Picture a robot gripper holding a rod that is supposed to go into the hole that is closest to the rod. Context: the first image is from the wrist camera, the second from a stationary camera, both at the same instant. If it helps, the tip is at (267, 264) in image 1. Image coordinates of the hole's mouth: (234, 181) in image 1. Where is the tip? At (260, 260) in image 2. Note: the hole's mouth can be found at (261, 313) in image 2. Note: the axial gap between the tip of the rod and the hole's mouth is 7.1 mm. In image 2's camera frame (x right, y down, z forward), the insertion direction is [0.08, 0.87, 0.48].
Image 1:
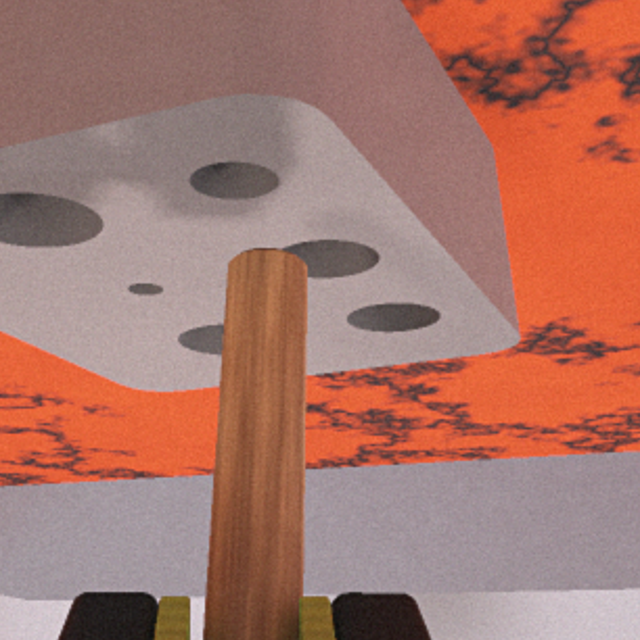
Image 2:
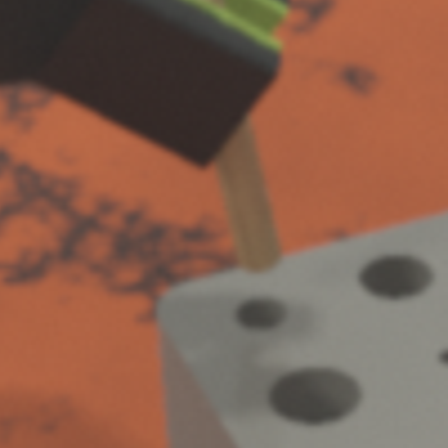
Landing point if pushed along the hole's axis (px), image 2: (263, 301)
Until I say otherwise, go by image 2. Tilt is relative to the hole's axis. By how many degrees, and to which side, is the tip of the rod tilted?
7.4° to the right
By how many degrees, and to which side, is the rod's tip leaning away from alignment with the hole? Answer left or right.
7.4 degrees, right
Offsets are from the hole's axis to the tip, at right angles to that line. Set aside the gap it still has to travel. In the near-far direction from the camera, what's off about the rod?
It's too far from the camera.
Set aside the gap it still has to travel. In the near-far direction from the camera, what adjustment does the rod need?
Move it nearer the camera.
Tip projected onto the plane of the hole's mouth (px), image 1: (267, 181)
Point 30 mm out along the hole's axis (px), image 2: (248, 134)
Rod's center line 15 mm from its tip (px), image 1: (260, 460)
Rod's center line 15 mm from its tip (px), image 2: (240, 174)
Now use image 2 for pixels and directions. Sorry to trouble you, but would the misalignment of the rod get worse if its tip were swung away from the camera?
Yes
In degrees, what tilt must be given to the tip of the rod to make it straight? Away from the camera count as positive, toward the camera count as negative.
-1.9°
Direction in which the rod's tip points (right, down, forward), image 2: [0.21, 0.84, 0.51]
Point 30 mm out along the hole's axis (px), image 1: (231, 594)
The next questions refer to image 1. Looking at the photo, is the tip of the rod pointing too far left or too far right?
It's pointing too far right.
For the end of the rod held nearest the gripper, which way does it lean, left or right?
left
